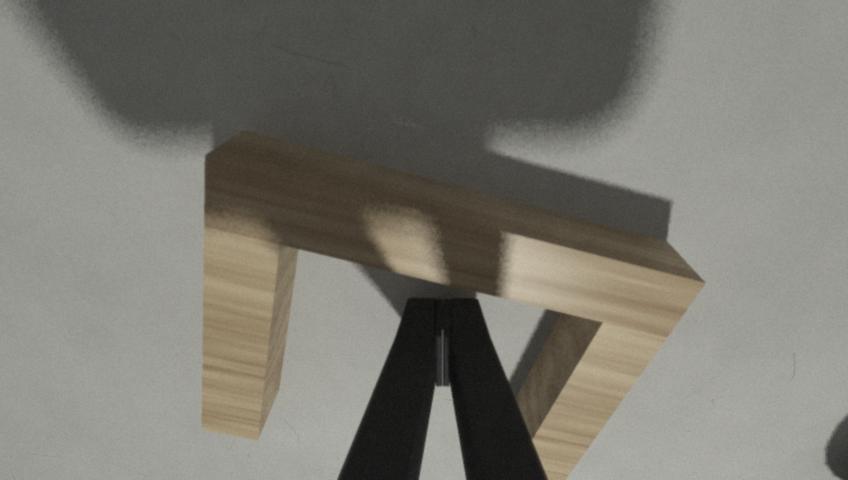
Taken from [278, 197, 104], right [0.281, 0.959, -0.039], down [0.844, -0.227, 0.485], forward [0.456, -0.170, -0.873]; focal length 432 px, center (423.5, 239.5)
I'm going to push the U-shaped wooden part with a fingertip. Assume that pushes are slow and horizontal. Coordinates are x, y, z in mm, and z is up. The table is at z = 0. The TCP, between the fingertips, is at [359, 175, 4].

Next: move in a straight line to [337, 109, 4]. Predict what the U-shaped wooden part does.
It slides along with almost no turn.
